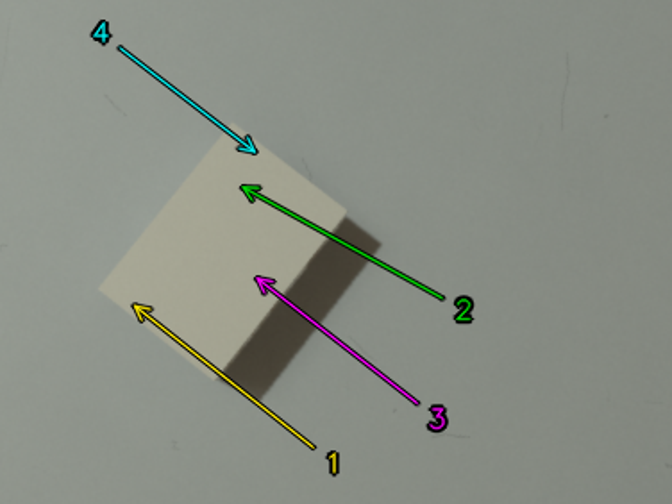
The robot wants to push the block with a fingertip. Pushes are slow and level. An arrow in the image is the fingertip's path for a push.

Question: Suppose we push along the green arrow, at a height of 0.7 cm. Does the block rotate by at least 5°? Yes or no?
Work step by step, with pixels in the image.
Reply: The push goes from (442, 298) to (243, 187).
In the image, it goes mostly left.
The center of mass is at (225, 255).
The push's line passes above the center of mass.
Pushing left, above the center of mass, turns it counterclockwise.
Answer: Yes
